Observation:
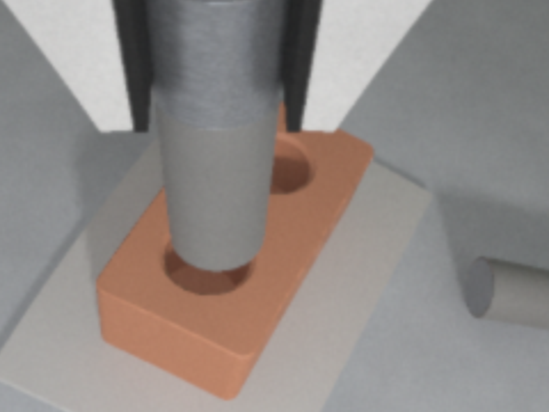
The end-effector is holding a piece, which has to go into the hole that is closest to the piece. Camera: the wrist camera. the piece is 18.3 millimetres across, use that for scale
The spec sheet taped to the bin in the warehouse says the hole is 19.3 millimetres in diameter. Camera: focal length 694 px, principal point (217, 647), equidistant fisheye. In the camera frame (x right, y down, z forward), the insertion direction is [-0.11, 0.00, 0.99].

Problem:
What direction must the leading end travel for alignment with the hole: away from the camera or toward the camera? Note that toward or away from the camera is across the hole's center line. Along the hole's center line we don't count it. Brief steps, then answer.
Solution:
Leading end at (217, 233), hole at (207, 254)
Gap along the axis ≈ 18.4 mm
Pushed straight in, it lands at (207, 278)
Its miss has a component of 23.7 px toward the camera
Scale that way ≈ 3.7 px/mm
Offset = 23.7 / 3.7 = 6.4 mm
Answer: Away

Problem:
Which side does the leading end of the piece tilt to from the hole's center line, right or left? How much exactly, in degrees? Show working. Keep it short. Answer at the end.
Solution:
Leading end at (217, 233)
50 mm back along its center line: (217, 45)
If it were straight, that would be at (258, 47)
The difference has a component of 41.1 px left
At about 7.49 px/mm, that's 41.1 / 7.49 = 5.5 mm
Its top leans asin(5.5 / 50) = 6° that way, so its leading end points right
Answer: Right, 6 degrees
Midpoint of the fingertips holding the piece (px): (217, 92)
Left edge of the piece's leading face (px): (170, 228)
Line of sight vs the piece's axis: 34 degrees
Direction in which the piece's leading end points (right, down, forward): [0.00, 0.00, 1.00]
